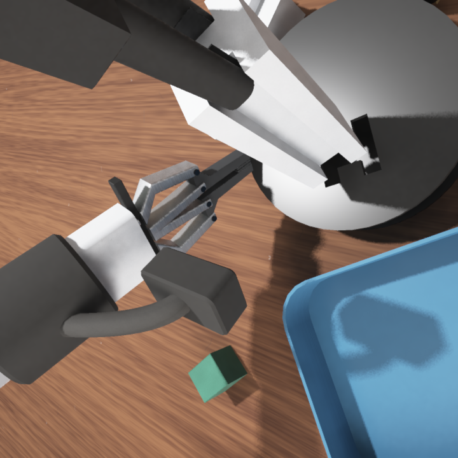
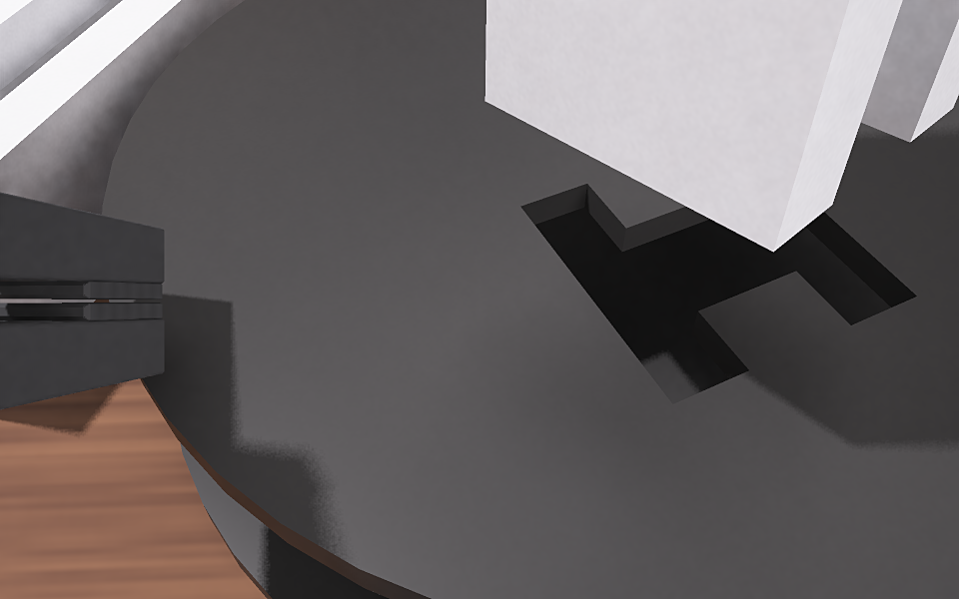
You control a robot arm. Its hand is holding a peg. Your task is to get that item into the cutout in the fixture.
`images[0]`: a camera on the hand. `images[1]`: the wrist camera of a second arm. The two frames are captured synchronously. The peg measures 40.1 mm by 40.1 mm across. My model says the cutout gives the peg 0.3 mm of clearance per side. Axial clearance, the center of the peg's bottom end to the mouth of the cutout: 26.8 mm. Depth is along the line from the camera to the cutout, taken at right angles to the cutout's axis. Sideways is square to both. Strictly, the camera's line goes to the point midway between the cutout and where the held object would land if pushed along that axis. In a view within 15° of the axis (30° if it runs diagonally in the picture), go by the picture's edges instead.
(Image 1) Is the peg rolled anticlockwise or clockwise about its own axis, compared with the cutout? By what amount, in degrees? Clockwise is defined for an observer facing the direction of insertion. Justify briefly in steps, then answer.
Across its tip, its midline runs from (299, 165) to (351, 128)
Matched to the cutout, that would run from (296, 157) to (354, 136)
So it's rolled about 18° anticlockwise
Final answer: anticlockwise, 18°
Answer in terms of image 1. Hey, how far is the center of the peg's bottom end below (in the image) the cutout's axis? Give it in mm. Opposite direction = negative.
+3.0
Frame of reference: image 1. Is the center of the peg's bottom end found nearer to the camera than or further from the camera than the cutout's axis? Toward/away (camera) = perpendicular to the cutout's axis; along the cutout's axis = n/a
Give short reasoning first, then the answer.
Image 1: tip at (324, 147), cutout at (345, 151)
Image 2: tip at (718, 104), cutout at (709, 249)
Let g be the gap along the axis, d the offset away from image 1's camera, and s the offset downward in image 1
s ≈ 3.0 mm
In image 1 it looks 13.4 mm out along the axis: 0.38 g + 0.93 d - 0.01 s = 13.4
In image 2 it looks 17.2 mm out along the axis: 0.72 g - 0.04 d - 0.69 s = 17.2
Solving: g = 27.0 mm, d = 3.4 mm
Final answer: further
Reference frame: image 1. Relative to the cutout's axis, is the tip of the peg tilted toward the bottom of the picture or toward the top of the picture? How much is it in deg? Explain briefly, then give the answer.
Tip at (324, 147)
50 mm back along its center line: (292, 121)
If it were straight, that would be at (289, 131)
The difference has a component of 10.6 px toward the top of the picture
At about 1.89 px/mm, that's 10.6 / 1.89 = 5.6 mm
Its back end leans asin(5.6 / 50) = 6° that way, so its tip points toward the bottom of the picture
Final answer: down, 6°
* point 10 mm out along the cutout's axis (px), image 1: (340, 149)
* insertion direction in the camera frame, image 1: [0.59, 0.00, 0.81]
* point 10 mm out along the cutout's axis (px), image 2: (723, 197)
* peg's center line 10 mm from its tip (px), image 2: (735, 26)
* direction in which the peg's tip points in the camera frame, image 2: [-0.01, 0.74, 0.67]
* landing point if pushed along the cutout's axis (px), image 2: (681, 258)
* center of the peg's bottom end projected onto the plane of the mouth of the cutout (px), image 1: (339, 153)
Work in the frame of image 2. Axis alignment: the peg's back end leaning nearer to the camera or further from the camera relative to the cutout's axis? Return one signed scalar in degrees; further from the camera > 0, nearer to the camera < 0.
+6
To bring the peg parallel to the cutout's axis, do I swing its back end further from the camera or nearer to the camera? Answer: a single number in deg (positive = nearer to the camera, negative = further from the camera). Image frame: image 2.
+6
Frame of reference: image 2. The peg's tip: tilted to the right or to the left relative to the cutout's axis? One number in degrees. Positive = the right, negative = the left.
+2
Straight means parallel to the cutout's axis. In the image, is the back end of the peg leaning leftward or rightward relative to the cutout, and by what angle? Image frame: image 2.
Leftward, 2°
